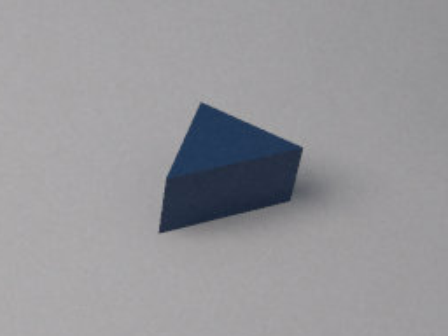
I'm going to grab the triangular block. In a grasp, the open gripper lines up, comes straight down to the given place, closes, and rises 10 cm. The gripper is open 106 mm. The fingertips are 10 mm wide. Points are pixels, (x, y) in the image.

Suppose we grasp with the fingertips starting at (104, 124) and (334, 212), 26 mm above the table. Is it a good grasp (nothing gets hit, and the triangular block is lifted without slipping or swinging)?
Yes
